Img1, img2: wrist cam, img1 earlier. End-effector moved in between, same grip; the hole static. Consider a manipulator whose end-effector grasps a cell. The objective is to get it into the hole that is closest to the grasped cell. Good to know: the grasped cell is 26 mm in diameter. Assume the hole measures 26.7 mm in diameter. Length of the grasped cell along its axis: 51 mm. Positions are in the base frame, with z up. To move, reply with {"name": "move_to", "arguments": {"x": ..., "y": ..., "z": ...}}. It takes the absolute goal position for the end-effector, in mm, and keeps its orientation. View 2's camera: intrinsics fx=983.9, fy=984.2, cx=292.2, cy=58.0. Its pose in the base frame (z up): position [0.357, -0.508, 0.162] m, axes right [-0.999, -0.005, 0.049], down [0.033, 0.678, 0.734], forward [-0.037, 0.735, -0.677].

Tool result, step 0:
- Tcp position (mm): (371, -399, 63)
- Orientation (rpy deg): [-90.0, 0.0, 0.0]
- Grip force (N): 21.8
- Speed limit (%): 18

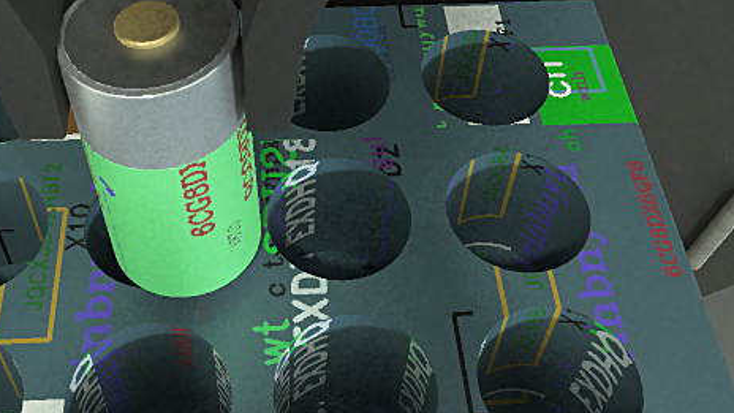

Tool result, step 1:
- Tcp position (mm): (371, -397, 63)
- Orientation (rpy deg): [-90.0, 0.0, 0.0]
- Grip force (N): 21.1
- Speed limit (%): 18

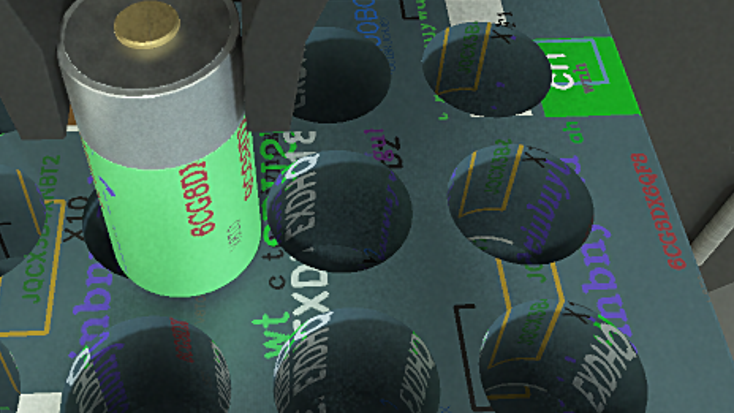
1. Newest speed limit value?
18%
